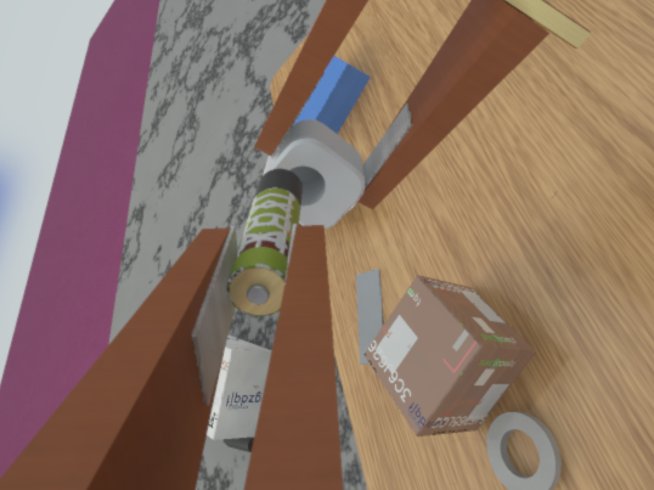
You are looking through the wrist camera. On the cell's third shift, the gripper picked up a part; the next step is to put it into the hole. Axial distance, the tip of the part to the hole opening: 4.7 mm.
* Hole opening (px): (303, 186)
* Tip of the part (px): (280, 188)
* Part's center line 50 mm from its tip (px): (258, 292)
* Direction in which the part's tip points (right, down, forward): [-0.01, -0.38, 0.93]
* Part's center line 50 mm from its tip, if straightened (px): (258, 292)
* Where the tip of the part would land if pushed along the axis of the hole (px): (282, 181)

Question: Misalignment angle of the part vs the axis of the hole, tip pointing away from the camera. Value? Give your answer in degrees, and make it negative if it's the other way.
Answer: 0.0

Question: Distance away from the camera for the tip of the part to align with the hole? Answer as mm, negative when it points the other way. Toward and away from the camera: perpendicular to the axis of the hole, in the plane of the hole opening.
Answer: 0.5
